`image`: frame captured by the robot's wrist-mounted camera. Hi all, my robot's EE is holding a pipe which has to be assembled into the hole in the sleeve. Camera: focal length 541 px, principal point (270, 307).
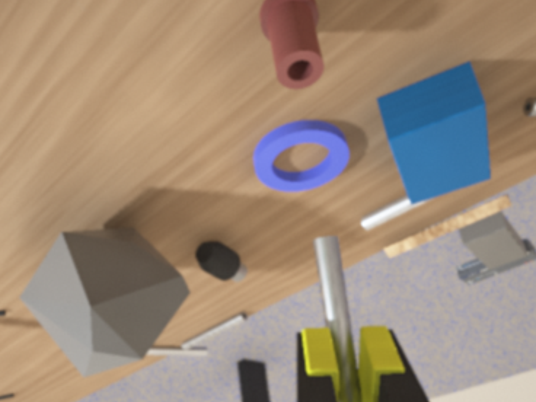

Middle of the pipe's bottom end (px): (325, 238)
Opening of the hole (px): (300, 70)
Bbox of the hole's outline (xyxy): [287, 60, 313, 81]
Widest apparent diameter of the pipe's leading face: 25 px
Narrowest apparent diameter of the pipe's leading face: 4 px
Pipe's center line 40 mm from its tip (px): (345, 374)
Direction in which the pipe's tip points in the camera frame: [-0.14, -0.99, 0.04]
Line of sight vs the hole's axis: 45°
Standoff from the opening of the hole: 51.0 mm
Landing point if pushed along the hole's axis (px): (298, 104)
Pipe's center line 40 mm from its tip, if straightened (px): (351, 369)
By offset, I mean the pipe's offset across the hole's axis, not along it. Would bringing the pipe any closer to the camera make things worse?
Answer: No
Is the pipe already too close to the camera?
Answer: No
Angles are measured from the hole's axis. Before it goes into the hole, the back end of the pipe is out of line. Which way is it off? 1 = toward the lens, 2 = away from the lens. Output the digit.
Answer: 2
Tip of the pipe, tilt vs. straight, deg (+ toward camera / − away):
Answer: 20°
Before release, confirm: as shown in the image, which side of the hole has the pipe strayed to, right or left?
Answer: Left
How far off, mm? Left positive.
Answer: 2.6 mm
